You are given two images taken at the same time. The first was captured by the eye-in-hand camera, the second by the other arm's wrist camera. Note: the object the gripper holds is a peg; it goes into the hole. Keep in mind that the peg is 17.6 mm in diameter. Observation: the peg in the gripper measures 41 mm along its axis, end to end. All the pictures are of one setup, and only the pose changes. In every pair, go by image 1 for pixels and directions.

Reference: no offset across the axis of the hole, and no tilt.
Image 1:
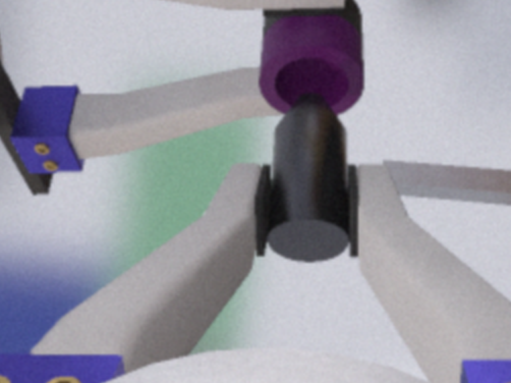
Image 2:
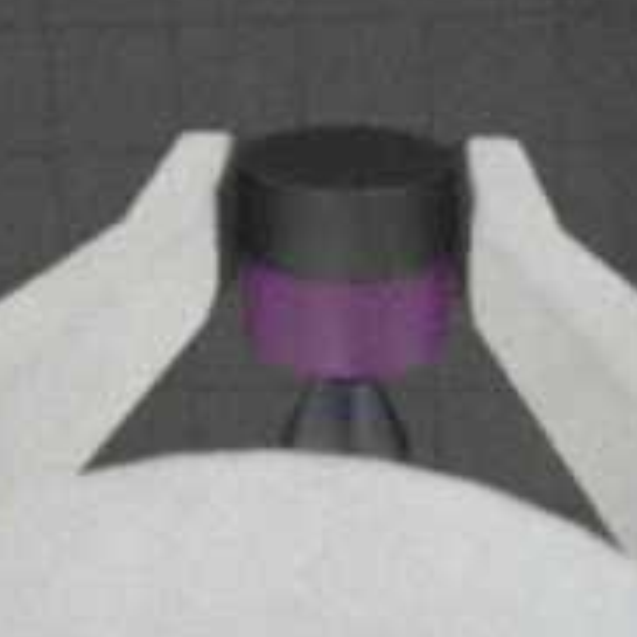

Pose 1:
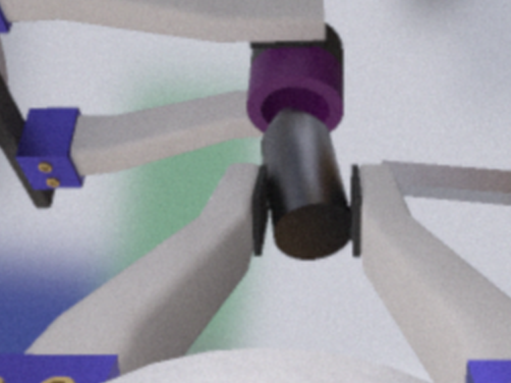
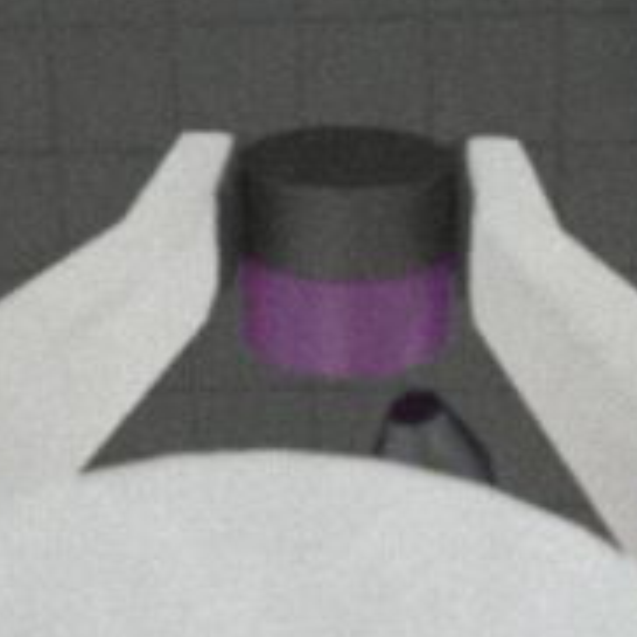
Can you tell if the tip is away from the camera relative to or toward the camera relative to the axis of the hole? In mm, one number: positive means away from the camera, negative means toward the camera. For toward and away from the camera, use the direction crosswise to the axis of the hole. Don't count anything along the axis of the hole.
-9

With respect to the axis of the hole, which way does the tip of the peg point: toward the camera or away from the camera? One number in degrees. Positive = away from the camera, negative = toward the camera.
11.9

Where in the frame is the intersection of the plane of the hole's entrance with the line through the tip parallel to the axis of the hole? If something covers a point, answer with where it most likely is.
(292, 86)

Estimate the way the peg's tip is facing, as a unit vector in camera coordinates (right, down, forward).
[-0.13, -0.68, 0.72]
